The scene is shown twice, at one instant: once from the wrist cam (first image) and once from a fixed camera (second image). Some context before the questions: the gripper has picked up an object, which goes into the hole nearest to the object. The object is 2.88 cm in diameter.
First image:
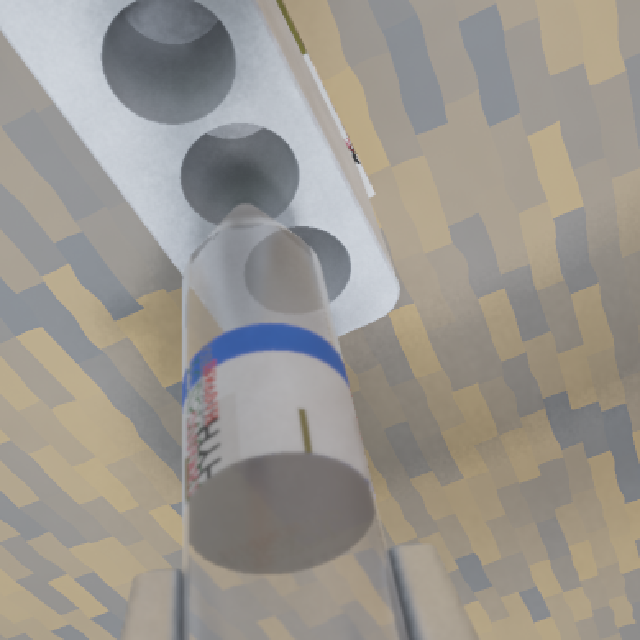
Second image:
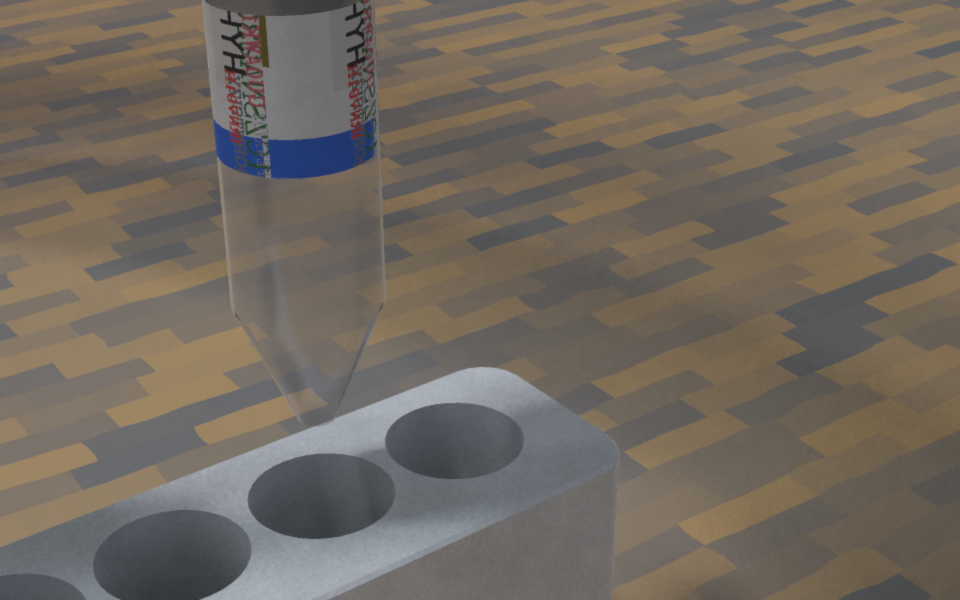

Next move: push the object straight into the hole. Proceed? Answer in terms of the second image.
Yes. It's lined up and straight, so push it straight in.
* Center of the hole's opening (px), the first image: (240, 178)
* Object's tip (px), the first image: (245, 217)
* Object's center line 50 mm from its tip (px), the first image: (262, 361)
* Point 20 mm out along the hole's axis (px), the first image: (245, 221)
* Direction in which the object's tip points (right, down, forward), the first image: [-0.12, -0.63, 0.77]
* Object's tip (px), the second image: (316, 416)
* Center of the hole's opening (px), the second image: (321, 494)
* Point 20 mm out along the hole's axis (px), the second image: (316, 409)
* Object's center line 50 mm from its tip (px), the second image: (300, 180)
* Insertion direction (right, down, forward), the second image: [0.00, 0.88, 0.47]
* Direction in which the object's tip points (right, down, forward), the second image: [0.01, 0.88, 0.47]
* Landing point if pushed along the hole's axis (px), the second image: (321, 494)
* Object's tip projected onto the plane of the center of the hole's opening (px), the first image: (240, 178)

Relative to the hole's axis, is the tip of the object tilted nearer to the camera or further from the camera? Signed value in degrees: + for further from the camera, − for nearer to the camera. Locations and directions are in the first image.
0.4
